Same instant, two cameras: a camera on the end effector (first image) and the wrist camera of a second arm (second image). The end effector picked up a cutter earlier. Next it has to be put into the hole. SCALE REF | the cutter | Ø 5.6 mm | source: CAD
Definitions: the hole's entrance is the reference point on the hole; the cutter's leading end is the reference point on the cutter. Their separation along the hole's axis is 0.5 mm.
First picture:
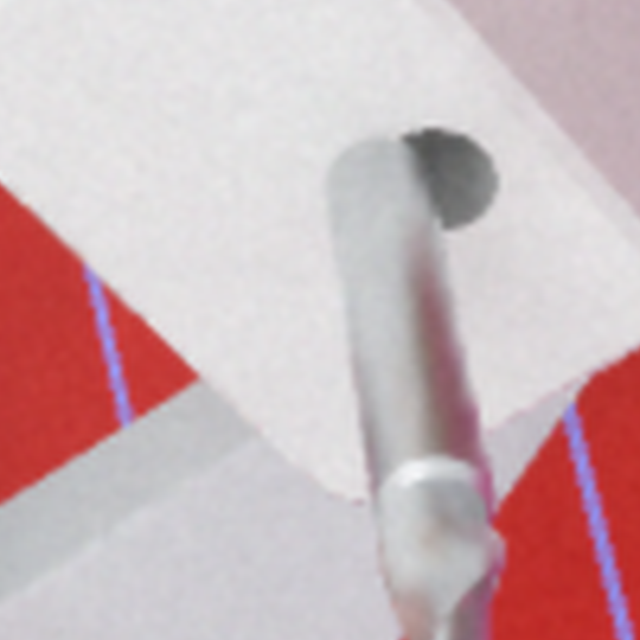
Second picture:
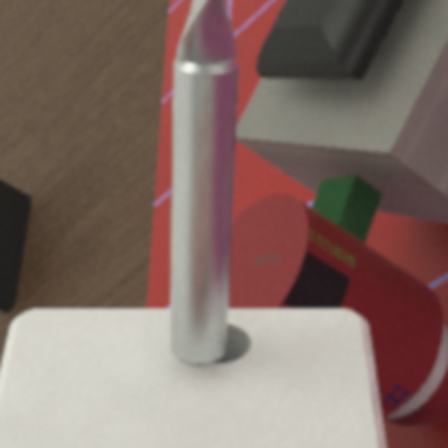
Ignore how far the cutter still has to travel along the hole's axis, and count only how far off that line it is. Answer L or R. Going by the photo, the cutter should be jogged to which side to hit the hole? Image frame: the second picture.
R
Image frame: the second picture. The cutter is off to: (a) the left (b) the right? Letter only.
a
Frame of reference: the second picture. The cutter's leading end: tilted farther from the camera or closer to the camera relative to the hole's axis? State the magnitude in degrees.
9.0° closer
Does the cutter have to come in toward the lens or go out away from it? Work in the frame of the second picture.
out
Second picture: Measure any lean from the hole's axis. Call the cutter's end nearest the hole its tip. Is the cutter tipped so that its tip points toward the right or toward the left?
Its tip points toward the left.
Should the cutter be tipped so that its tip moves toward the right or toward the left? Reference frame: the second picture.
Its tip should move toward the right.
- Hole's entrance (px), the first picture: (436, 180)
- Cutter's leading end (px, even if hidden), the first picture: (376, 180)
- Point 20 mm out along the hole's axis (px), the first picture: (418, 419)
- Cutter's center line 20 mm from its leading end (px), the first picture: (415, 396)
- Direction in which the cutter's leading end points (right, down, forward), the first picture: [-0.14, -0.61, 0.78]
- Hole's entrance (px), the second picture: (219, 342)
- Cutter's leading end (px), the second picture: (198, 353)
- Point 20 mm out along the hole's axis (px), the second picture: (218, 171)
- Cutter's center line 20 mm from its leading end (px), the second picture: (203, 164)
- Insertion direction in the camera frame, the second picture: [0.00, 0.73, 0.68]
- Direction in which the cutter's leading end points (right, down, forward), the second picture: [-0.04, 0.83, 0.56]
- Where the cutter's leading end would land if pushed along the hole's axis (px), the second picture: (198, 357)
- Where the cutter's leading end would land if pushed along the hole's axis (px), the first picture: (377, 174)
